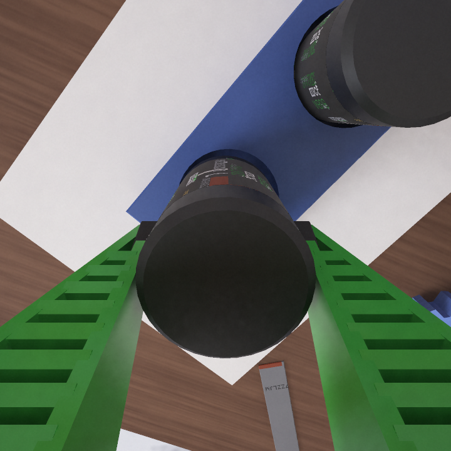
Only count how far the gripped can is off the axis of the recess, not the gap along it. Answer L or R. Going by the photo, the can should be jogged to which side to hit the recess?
R

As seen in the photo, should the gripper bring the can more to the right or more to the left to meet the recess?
It should bring it more to the right.

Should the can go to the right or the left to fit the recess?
It should go to the right.
